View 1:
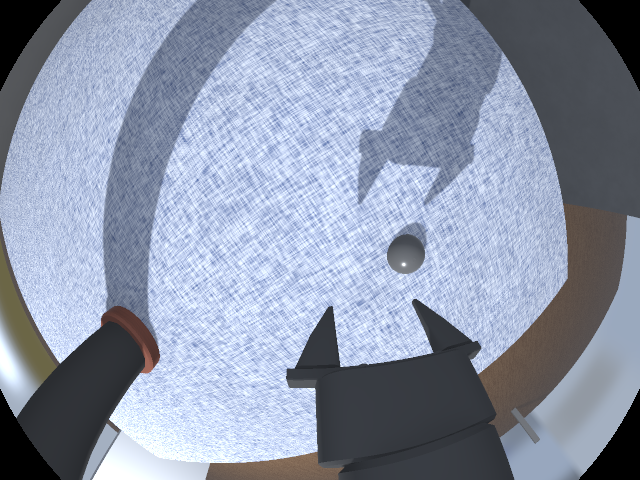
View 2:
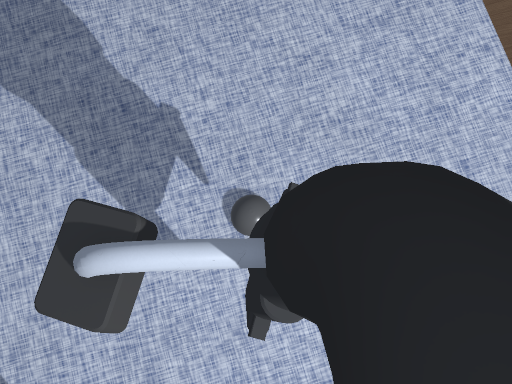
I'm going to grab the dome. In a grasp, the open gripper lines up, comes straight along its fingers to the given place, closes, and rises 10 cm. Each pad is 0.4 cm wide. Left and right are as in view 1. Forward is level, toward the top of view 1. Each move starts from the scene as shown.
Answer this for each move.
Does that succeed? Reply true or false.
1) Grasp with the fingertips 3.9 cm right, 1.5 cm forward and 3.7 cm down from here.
false
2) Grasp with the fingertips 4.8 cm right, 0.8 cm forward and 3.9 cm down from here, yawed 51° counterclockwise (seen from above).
false
